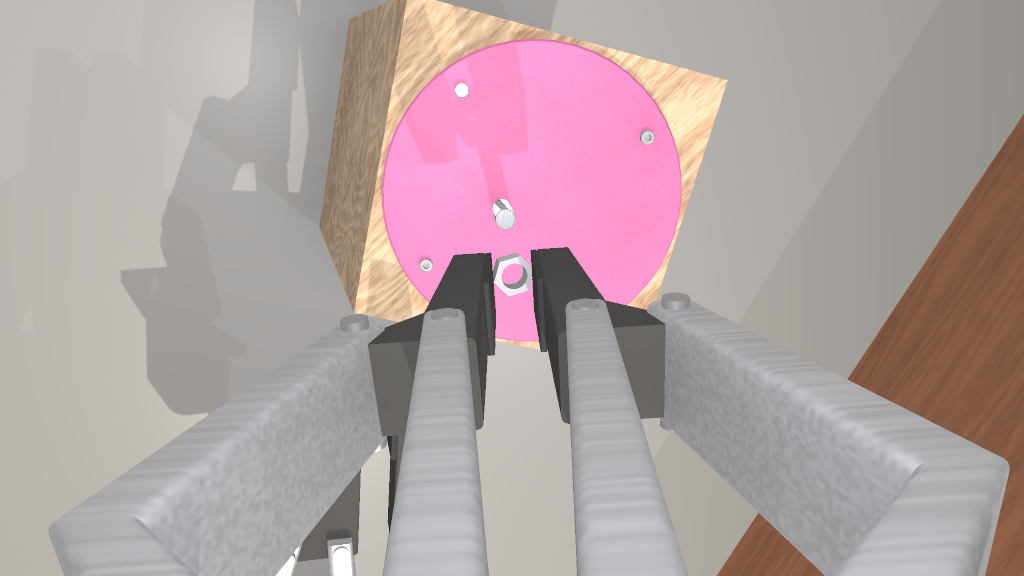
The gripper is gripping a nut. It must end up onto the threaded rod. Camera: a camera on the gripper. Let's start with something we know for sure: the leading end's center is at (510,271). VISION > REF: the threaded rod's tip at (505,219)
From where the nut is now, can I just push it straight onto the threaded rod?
No. Tilt the nut's tail end 7.6° left, pivoting on its leading end. Shift the nut 1 mm left and 12 mm up in the image. Then guide it straight on.
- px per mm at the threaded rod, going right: 3.6
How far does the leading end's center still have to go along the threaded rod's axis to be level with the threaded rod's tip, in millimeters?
Unclear from nearly end-on: roughly 9 to 25 mm. A look from the side would settle it.
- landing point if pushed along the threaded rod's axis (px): (508,261)
